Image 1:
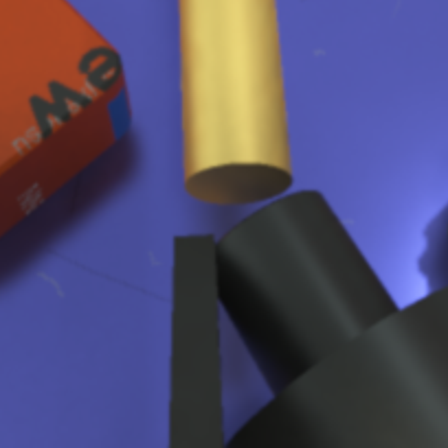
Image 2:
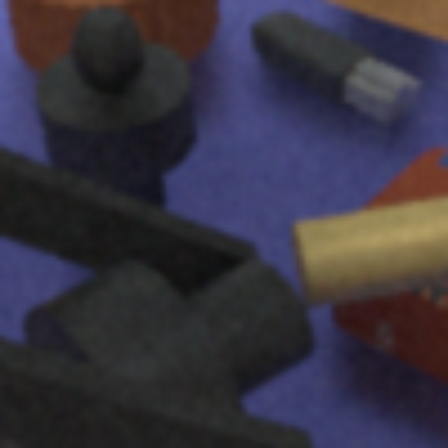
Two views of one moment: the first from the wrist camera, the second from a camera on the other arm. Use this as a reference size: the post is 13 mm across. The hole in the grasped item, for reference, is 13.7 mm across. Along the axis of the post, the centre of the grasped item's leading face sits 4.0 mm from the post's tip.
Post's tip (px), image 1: (238, 184)
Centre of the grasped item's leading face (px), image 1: (262, 232)
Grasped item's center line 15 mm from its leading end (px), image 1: (332, 343)
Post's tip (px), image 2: (300, 265)
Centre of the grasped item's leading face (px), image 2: (279, 309)
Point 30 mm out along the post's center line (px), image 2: (101, 297)
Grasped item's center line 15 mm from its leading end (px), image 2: (199, 355)
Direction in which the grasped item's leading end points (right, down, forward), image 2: [0.72, -0.35, 0.60]
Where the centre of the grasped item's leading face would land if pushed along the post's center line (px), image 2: (305, 305)
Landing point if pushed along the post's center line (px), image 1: (260, 200)
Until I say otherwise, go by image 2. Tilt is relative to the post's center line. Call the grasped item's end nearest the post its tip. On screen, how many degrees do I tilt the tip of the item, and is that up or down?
18°, down
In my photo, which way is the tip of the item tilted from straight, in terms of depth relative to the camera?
Away from the camera
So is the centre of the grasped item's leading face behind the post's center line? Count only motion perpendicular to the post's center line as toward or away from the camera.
Yes
